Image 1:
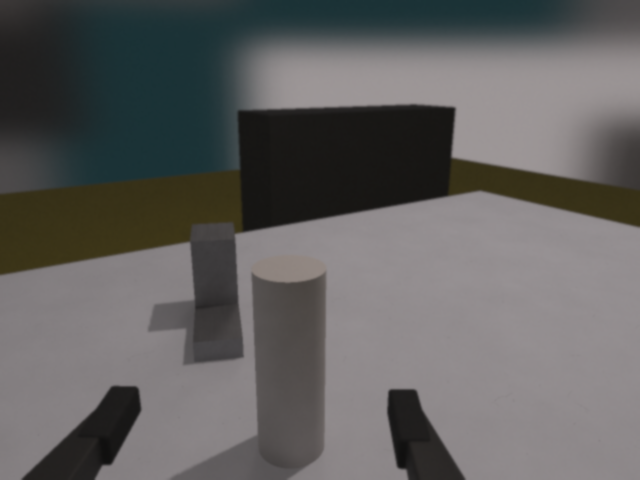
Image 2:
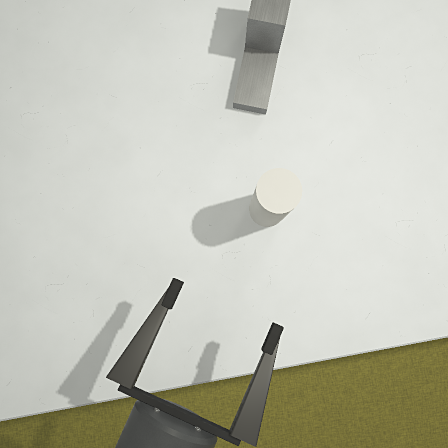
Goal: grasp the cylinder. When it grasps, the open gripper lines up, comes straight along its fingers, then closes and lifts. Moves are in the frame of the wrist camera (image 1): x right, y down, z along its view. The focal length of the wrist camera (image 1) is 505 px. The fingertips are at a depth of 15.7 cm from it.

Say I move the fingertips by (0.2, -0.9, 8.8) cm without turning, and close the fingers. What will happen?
It slips out as the fingers close.

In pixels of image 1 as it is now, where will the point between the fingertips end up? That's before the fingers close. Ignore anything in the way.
(288, 325)
